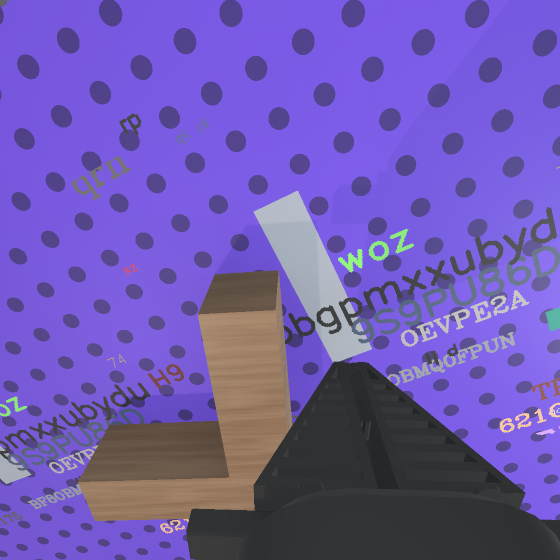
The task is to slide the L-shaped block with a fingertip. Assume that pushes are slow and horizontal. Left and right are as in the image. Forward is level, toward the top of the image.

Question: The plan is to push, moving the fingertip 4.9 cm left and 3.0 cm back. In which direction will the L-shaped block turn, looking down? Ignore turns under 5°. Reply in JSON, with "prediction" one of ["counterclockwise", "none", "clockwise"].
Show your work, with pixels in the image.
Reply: The push goes from [349, 370] to [217, 430].
In the image, it goes mostly left.
The center of mass is at [221, 428]. Projected to the push's height, it's at [217, 444].
The push's line passes above the center of mass.
Pushing left, above the center of mass, turns it counterclockwise.
Answer: {"prediction": "counterclockwise"}

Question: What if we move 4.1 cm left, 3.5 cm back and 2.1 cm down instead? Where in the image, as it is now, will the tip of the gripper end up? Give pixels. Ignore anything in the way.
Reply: [243, 402]
